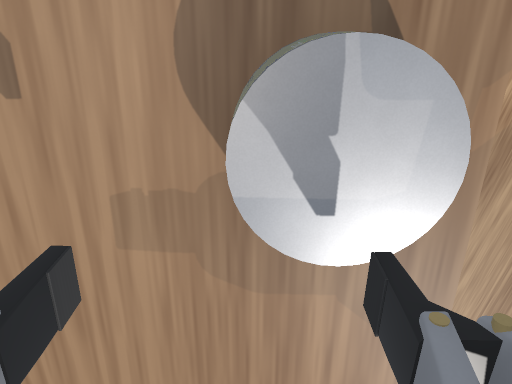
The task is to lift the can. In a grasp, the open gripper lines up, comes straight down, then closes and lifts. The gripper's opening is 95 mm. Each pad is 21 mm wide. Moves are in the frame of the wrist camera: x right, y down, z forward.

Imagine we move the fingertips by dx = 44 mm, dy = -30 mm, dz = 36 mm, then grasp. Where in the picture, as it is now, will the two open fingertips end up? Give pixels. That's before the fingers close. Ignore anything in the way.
[220, 184] and [446, 189]

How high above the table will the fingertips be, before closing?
13 mm

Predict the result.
It's held firmly, and lifts cleanly.
